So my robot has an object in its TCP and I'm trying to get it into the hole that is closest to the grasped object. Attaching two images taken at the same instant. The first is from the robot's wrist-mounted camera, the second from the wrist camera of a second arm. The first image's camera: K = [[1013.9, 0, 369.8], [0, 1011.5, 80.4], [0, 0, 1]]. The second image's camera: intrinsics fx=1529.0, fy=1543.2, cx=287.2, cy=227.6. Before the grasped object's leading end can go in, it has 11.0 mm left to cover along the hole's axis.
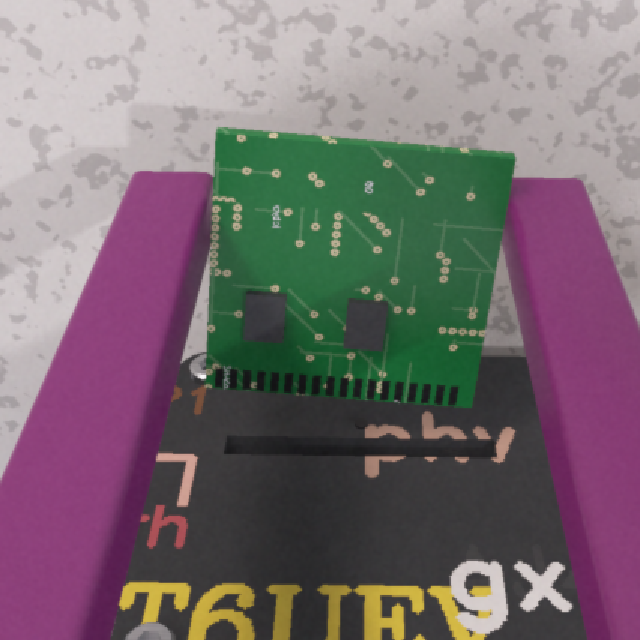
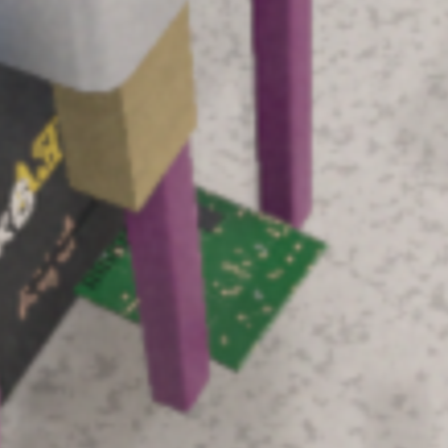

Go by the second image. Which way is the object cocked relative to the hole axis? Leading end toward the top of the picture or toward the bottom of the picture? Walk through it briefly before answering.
Leading end at (123, 232)
30 mm back along its center line: (237, 284)
If it were straight, that would be at (242, 277)
The difference has a component of 8.9 px toward the bottom of the picture
At about 4.6 px/mm, that's 8.9 / 4.6 = 1.9 mm
Its back end leans asin(1.9 / 30) = 4° that way, so its leading end points toward the top of the picture
Answer: Up
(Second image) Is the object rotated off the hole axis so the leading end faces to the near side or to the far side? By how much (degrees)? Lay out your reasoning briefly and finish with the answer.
If it were straight, the object would be seen about 68° from end-on
It's seen about 65° from end-on
Its back end leans 68 - 65 = 3° to the near side, so its leading end points to the far side
Answer: 3° to the far side
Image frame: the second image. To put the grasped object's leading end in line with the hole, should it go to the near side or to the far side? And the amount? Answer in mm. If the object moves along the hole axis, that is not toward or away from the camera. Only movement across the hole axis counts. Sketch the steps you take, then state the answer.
The second image: leading end at (123, 232), hole at (74, 230)
The first image: leading end at (339, 395), hole at (360, 446)
Let g be the gap along the axis, d the offset away from the second image's camera, and s the offset downward in the second image
s ≈ -3.5 mm
In the second image it looks 10.4 mm out along the axis: 0.91 g + 0.41 d = 10.4
In the first image it looks -3.4 mm across the axis (right is positive): -0.57 d + 0.82 s = -3.4
Solving: g = 11.0 mm, d = 0.9 mm
Answer: 0.9 mm to the near side
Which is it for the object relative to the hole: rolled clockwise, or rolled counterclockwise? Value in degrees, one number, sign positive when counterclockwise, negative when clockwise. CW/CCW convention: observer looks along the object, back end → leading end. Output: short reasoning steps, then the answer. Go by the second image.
Across its leading end, its midline runs from (73, 292) to (170, 175)
Matched to the hole, that would run from (73, 292) to (170, 175)
So it's rolled about 0°
Answer: 0
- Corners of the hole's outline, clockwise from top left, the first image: (226, 435), (494, 439), (497, 458), (223, 454)
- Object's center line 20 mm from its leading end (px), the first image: (351, 282)
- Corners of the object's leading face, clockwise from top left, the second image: (170, 173), (170, 178), (74, 294), (73, 289)
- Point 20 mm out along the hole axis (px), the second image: (151, 259)
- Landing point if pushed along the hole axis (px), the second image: (81, 216)
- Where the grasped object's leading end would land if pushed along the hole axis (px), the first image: (338, 452)
